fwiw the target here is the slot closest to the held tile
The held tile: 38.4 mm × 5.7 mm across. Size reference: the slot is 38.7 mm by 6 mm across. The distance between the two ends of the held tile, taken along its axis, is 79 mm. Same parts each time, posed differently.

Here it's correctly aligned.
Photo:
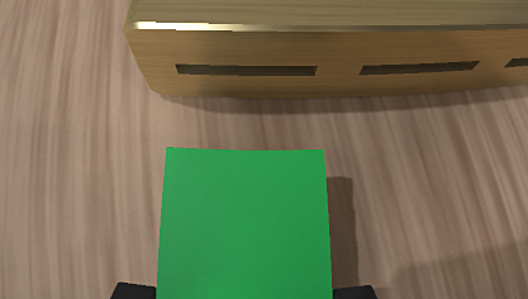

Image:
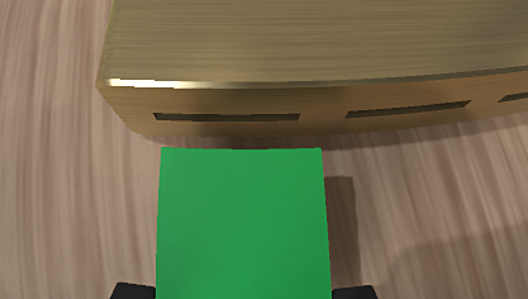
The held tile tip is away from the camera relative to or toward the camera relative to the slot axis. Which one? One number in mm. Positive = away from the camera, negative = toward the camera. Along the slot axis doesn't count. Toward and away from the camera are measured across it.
-4
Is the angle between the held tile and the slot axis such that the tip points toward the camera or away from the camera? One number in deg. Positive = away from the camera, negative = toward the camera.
-1
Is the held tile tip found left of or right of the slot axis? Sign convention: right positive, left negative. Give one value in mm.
4

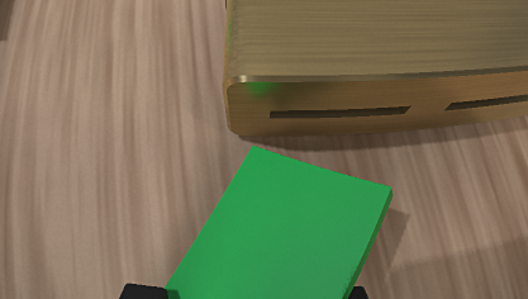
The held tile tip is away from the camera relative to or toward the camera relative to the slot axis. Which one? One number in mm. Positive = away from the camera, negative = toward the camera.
-3
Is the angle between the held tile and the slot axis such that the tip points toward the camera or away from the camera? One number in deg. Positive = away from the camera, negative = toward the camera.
7
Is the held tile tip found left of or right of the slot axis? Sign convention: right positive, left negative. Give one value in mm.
-7

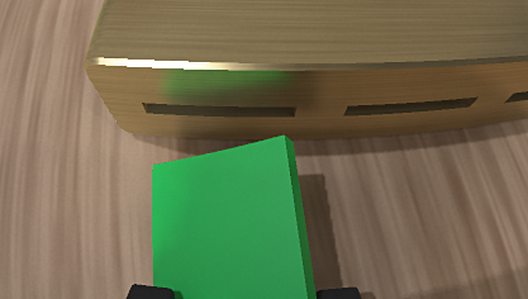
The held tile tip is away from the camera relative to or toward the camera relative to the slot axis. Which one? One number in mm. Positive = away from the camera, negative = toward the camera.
6
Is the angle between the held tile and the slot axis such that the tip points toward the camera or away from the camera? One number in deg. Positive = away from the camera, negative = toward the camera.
0
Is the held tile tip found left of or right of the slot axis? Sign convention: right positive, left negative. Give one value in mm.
0
